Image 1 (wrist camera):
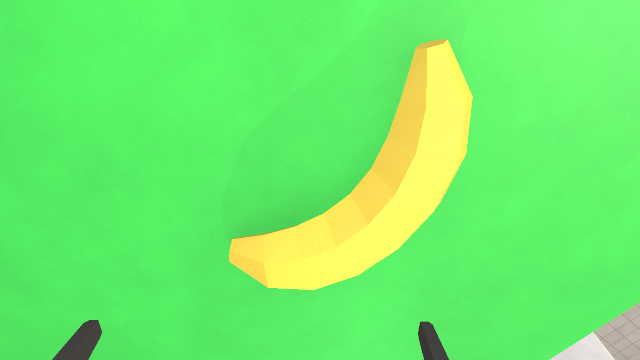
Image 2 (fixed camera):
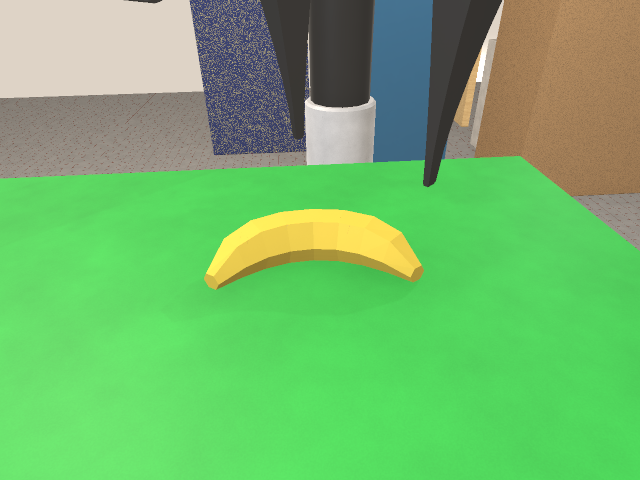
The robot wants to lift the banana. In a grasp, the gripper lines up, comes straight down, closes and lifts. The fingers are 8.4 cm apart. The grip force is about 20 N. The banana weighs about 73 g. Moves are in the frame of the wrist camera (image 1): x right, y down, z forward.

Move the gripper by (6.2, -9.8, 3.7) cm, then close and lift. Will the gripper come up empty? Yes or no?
Yes
